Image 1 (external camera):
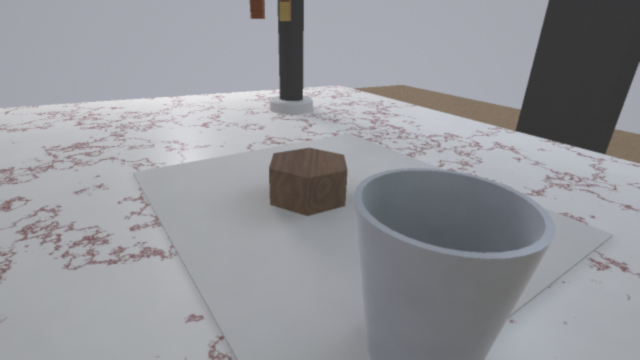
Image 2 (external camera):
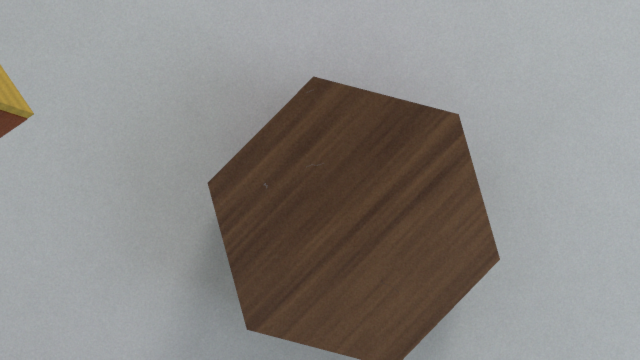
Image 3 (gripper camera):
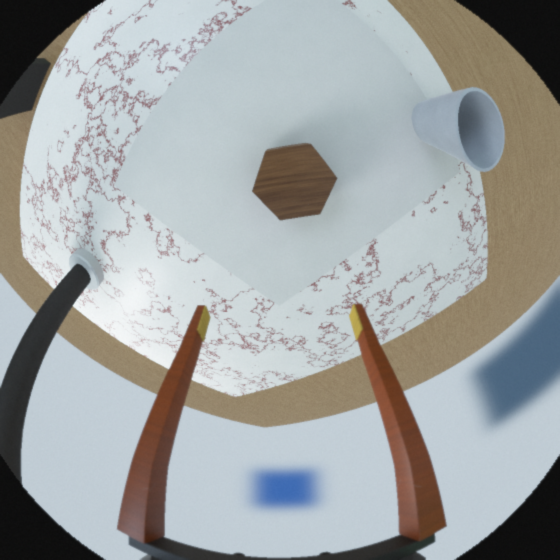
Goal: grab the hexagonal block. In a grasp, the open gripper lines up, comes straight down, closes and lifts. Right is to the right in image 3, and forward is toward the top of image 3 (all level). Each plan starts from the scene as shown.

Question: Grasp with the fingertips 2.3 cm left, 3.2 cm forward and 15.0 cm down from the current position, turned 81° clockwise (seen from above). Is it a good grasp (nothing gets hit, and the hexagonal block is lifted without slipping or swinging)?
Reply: No.

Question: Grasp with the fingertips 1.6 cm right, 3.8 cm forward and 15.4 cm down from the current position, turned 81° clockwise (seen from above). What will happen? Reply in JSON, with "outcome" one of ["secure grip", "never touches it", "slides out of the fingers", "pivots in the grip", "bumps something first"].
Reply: {"outcome": "secure grip"}

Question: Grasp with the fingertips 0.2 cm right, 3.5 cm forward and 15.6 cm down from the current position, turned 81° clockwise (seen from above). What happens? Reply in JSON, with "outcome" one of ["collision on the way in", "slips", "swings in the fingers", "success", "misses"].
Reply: {"outcome": "success"}

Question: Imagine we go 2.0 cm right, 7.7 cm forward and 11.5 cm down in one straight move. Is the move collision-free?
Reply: Yes.

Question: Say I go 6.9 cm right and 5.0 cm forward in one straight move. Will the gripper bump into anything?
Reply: No

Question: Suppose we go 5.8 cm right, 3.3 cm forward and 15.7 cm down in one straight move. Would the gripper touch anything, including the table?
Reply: Yes

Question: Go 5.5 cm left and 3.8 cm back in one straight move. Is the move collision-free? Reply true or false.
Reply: true
